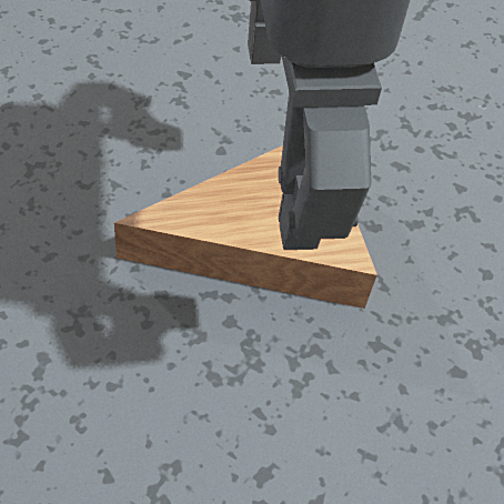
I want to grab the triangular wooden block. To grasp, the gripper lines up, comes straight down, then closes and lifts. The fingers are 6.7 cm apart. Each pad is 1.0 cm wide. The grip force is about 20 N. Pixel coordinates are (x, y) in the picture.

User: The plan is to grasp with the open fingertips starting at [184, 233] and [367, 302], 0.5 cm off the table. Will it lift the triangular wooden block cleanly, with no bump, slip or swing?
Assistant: No
